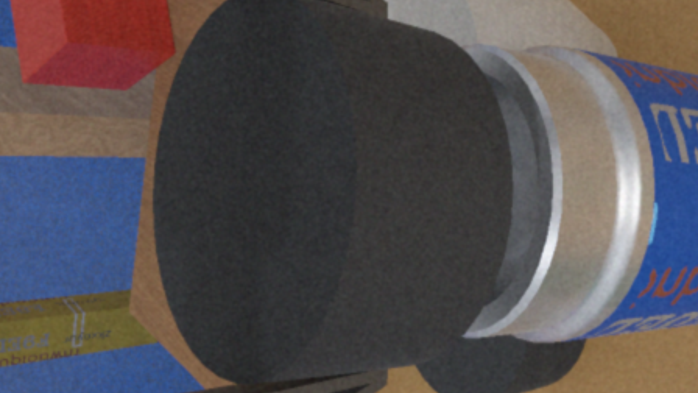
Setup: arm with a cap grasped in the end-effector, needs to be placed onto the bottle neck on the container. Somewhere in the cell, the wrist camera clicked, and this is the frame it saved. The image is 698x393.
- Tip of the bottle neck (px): (460, 191)
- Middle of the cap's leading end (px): (396, 197)
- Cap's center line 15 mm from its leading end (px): (319, 191)
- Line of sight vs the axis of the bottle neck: 55.0°
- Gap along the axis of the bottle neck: 11.6 mm
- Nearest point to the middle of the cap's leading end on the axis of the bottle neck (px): (404, 188)
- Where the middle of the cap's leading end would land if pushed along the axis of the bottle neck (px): (452, 199)
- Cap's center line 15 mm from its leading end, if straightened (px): (314, 194)
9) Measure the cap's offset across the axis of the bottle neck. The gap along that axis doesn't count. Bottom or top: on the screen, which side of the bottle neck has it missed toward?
bottom
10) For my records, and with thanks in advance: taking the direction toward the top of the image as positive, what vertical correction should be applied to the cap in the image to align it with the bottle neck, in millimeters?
+1.6 mm
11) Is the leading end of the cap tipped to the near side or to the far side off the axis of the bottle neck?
Far side
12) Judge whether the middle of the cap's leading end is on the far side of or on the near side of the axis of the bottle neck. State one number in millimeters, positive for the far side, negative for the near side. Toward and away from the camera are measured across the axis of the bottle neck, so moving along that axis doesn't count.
2.5
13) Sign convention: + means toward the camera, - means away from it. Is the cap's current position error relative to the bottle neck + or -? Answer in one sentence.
The error is -.
